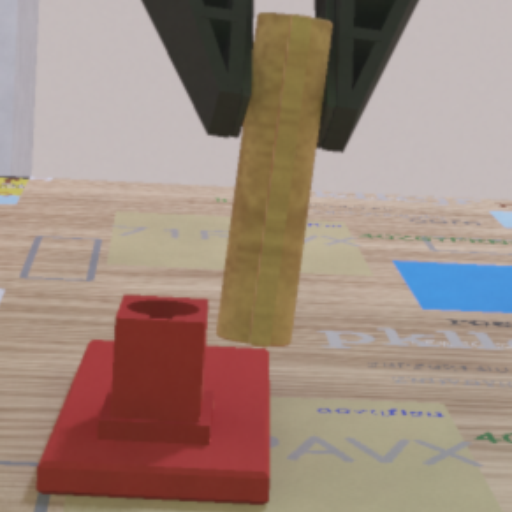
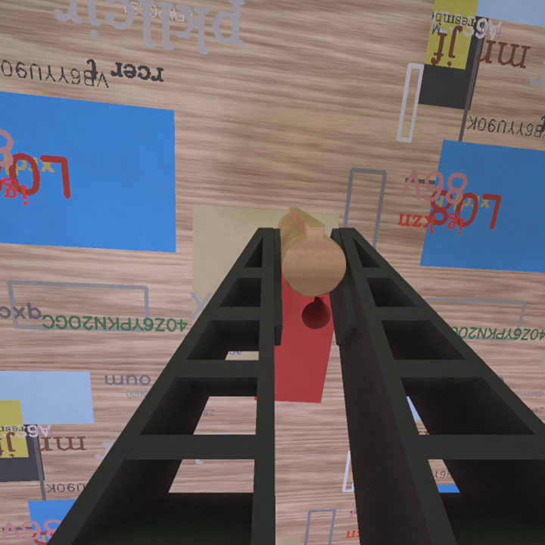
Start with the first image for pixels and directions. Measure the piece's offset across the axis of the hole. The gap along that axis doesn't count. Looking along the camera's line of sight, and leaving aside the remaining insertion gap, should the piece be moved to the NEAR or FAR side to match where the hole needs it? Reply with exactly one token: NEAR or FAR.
FAR
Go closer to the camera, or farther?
Farther.
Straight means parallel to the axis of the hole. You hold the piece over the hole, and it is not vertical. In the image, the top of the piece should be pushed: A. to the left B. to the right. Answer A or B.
A
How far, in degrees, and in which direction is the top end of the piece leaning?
4° to the right
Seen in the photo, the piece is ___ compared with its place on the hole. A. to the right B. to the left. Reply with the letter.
A
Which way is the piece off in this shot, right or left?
It's off to the right.
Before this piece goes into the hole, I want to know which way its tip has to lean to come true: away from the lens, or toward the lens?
Away from the lens
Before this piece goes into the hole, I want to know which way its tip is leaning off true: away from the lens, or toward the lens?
Toward the lens
